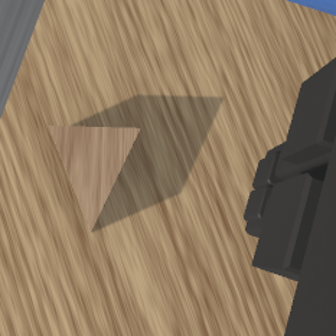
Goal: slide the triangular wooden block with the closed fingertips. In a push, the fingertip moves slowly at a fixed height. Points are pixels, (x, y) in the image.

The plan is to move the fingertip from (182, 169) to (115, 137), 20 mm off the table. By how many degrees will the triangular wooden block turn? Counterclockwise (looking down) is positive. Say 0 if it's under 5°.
35
